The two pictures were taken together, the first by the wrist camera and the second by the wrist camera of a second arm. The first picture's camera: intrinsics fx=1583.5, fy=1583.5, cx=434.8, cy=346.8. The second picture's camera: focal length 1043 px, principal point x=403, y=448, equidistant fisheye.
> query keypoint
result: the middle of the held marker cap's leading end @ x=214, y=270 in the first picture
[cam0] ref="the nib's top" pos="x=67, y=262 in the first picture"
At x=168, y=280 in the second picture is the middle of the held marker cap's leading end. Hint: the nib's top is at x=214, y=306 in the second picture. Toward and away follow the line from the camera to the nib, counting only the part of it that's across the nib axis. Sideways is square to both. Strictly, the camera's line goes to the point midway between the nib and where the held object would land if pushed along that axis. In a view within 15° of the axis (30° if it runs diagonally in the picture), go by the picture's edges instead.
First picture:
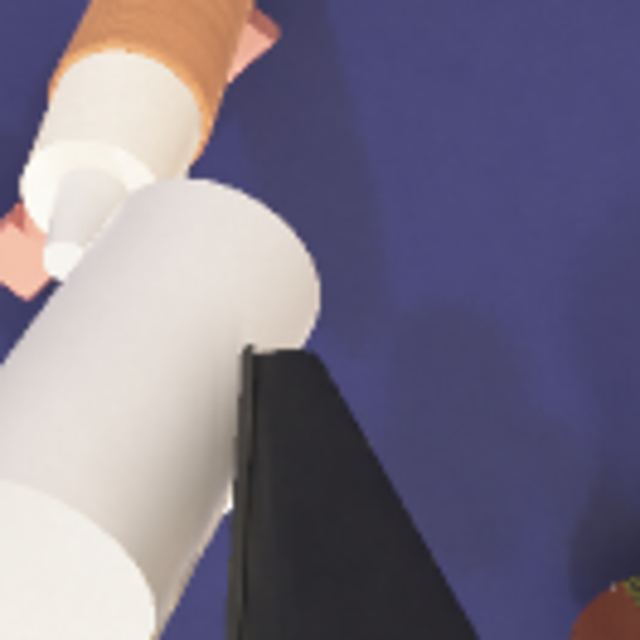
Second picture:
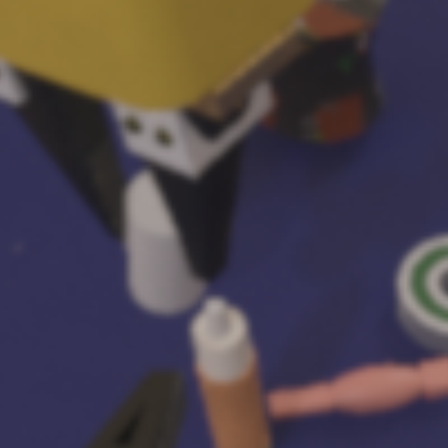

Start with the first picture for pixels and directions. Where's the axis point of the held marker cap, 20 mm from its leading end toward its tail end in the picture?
x=114, y=431
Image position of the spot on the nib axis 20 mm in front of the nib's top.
x=2, y=422
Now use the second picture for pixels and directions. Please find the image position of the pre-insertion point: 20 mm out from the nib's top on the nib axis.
x=204, y=254
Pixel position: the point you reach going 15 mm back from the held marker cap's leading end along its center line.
x=168, y=247
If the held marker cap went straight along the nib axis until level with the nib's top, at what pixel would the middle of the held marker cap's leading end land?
x=169, y=286
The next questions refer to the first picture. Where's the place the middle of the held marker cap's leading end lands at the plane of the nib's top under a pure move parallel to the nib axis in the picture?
x=219, y=251
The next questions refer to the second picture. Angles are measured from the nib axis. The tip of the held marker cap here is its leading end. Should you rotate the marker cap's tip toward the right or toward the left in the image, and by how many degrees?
Toward the right, 7.6°
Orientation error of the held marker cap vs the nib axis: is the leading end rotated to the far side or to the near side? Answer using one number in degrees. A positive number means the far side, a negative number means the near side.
8.5
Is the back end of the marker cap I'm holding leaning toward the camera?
Yes.
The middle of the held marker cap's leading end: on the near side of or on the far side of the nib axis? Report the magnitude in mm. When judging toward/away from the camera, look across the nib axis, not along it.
far side, 9.2 mm
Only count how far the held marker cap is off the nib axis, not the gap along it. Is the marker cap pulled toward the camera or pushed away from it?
pushed
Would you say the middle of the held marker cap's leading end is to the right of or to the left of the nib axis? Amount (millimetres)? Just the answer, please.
left, 9.9 mm
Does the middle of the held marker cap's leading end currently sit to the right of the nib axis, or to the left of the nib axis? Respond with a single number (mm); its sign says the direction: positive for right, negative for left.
-9.9
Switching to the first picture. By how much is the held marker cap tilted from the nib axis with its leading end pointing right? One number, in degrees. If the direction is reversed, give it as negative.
10.3
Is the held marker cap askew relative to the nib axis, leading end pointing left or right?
right
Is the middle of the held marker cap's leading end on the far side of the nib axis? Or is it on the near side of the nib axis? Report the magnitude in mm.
near side, 6.8 mm
